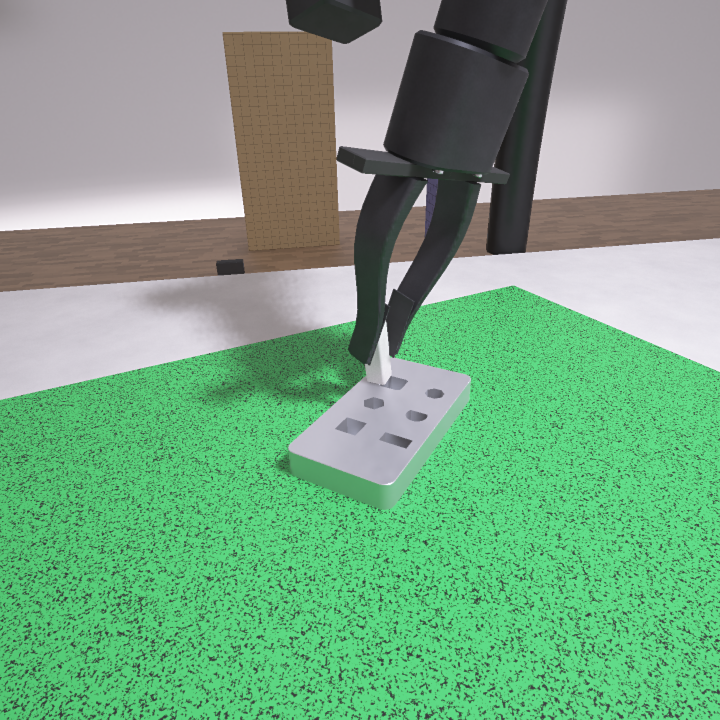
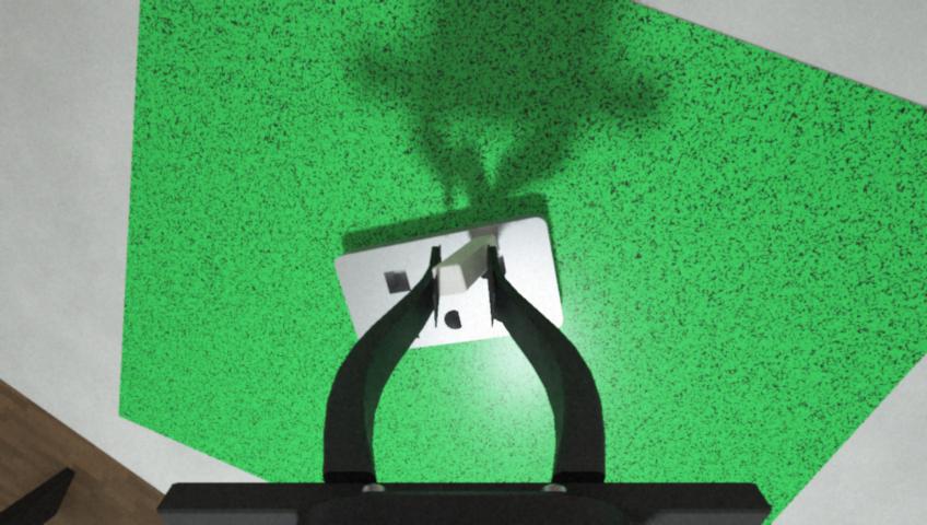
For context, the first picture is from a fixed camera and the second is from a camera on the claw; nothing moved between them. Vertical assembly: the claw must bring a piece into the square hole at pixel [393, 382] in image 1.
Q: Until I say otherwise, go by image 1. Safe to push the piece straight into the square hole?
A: Not yet. Swing the piece's back end 5° right and 10° to the far side, pivoting on its tip. Turn it 3° clockwise, as seen from its back end. Shift the piece 8.8 mm right and 4.0 mm to the near side. Then slide it straight in.
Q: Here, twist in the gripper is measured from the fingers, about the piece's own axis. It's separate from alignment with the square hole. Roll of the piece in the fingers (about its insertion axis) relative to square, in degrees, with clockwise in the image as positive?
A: -16°
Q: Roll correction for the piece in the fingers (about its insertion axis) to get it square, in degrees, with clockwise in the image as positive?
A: 16°
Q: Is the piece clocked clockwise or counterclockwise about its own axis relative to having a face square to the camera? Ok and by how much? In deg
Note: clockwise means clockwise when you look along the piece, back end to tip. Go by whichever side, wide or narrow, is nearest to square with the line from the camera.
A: clockwise, 29°
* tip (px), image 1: (379, 377)
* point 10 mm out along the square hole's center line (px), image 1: (394, 368)
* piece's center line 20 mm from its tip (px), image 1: (376, 351)
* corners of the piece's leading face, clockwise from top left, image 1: (375, 370), (391, 374), (384, 385), (367, 381)
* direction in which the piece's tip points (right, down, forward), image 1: [0.12, 0.79, 0.60]
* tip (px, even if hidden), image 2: (486, 247)
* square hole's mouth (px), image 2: (491, 265)
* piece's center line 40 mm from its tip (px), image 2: (457, 273)
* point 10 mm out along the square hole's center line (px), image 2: (489, 270)
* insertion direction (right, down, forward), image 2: [0.16, -0.29, 0.94]
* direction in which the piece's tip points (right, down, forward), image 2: [0.34, -0.31, 0.89]
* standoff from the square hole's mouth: 1.3 mm
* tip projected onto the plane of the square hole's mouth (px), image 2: (486, 246)
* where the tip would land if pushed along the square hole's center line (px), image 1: (379, 379)
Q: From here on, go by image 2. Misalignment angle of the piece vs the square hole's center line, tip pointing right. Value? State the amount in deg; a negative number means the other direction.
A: 9
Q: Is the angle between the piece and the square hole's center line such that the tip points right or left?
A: right
